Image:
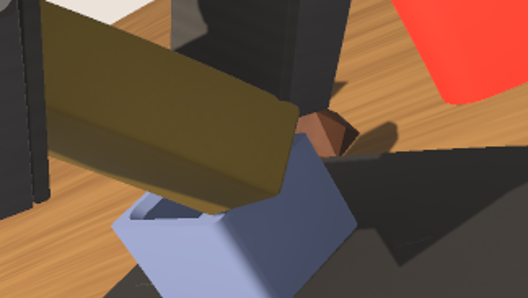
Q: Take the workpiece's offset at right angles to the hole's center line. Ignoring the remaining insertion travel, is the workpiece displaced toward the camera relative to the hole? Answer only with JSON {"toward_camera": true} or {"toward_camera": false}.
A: {"toward_camera": true}
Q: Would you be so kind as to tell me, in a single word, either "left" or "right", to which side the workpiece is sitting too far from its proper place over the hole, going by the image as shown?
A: right
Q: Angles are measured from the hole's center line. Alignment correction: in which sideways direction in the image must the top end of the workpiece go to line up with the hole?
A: Right
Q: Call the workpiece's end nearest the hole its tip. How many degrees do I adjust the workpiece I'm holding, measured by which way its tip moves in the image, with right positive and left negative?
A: -32.4°
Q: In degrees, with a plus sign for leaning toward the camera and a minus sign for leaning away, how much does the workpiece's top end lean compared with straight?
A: +7.6°
